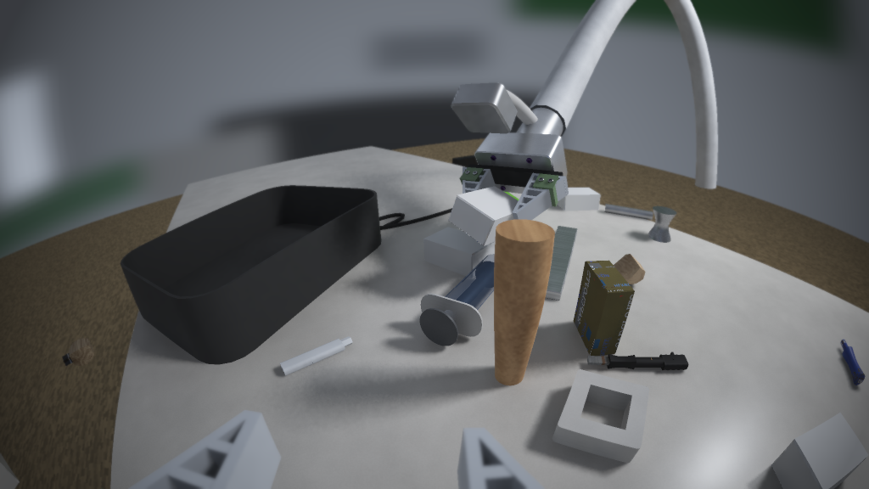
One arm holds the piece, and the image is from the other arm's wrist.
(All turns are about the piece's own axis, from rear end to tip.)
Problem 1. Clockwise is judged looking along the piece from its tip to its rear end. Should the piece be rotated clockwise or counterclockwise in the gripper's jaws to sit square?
Counterclockwise
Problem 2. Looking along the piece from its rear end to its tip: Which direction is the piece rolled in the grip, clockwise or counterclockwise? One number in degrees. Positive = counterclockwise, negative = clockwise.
22.8
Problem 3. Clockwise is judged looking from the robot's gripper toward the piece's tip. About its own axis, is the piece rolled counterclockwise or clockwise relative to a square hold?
Counterclockwise
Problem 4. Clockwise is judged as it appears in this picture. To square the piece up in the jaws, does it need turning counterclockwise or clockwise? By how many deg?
Counterclockwise, 22.8 degrees
